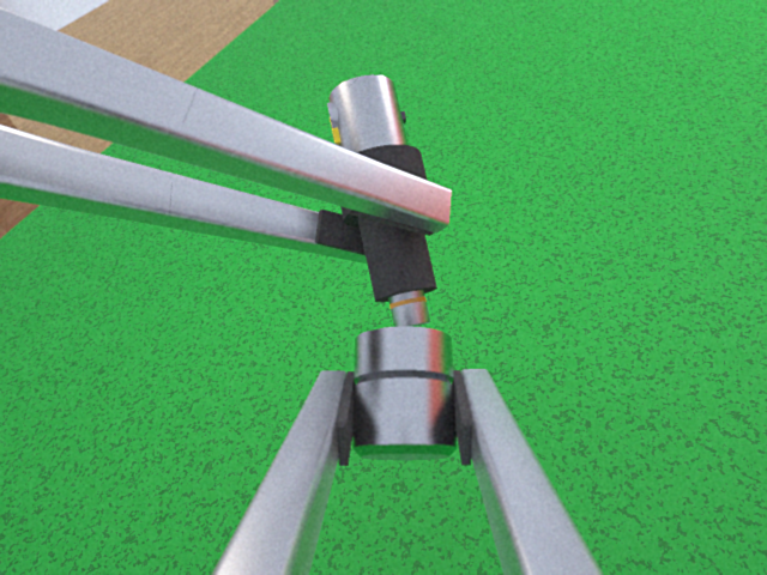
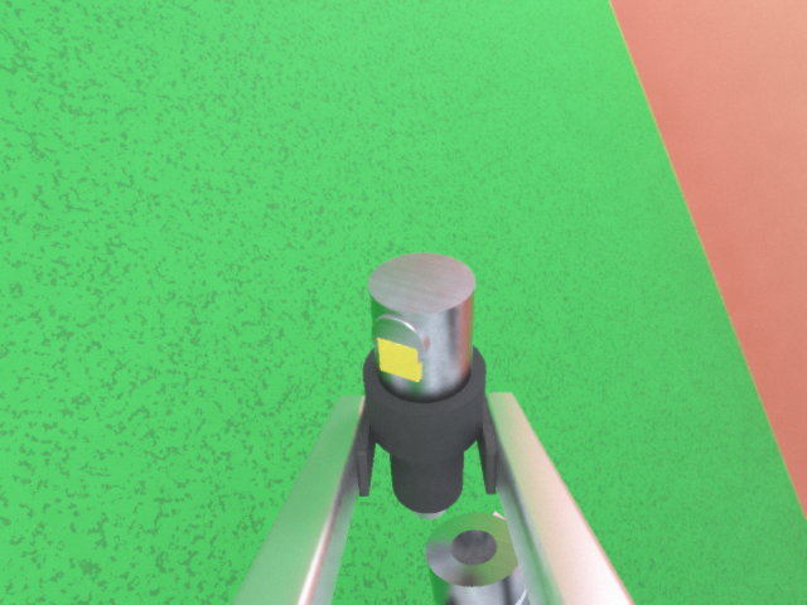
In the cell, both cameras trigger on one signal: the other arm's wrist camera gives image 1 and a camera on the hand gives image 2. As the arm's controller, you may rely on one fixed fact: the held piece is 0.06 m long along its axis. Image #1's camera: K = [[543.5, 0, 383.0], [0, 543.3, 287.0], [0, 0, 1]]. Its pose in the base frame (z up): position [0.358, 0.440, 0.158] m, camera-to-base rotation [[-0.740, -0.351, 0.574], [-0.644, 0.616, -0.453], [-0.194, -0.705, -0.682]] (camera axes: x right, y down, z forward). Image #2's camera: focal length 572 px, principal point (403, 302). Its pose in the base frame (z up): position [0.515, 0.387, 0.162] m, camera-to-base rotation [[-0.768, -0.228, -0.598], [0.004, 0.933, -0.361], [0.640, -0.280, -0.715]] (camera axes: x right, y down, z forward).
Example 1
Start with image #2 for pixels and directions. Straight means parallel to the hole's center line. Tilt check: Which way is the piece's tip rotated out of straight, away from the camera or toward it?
The tip is rotated 17° away from the camera.
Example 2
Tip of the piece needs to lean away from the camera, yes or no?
No
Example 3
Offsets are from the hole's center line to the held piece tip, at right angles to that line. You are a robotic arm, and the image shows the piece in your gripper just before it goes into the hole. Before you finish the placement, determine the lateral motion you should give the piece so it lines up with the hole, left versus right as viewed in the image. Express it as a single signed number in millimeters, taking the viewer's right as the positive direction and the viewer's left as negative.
+8.3 mm
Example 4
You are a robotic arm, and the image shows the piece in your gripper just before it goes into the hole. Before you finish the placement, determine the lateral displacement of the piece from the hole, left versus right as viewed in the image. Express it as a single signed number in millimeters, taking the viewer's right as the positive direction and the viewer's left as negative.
-8.3 mm
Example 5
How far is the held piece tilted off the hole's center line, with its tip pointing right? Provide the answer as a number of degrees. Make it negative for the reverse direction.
-5
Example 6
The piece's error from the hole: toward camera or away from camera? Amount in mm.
Away from camera, 7.8 mm.
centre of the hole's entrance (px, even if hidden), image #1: (403, 341)
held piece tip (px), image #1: (412, 325)
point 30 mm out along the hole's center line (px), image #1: (401, 218)
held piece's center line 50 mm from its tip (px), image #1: (370, 132)
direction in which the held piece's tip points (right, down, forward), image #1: [0.21, 0.97, -0.14]
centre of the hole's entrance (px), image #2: (473, 546)
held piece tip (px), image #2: (428, 502)
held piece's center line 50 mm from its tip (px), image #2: (423, 331)
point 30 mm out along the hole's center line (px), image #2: (456, 428)
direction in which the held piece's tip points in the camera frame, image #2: [0.04, 0.80, 0.60]
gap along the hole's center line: 6.9 mm
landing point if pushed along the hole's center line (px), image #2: (432, 526)
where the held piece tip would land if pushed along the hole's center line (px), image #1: (413, 353)
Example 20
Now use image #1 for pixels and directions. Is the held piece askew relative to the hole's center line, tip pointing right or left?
right
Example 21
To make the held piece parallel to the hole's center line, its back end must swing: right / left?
right
